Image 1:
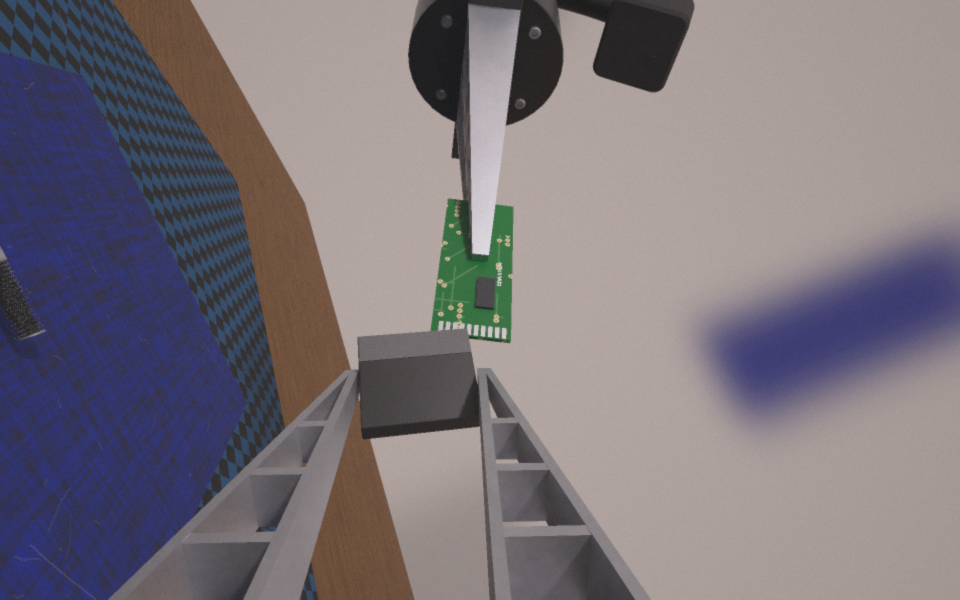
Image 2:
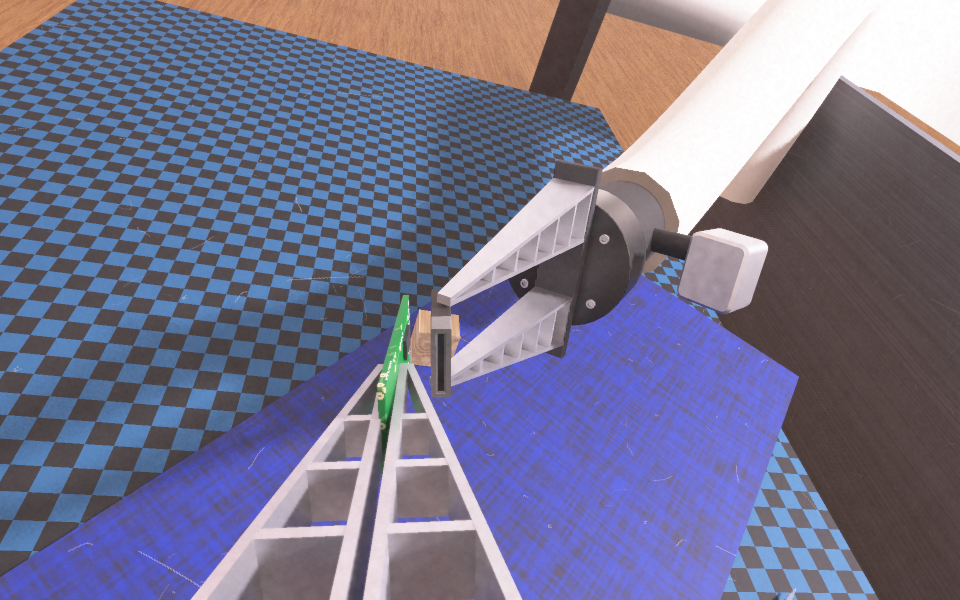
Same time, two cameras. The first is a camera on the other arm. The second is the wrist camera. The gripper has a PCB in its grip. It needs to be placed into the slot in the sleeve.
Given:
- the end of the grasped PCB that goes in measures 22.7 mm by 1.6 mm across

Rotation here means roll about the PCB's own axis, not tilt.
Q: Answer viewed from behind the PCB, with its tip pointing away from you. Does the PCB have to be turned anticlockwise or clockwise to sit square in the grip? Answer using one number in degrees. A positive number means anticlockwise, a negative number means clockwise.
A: 0
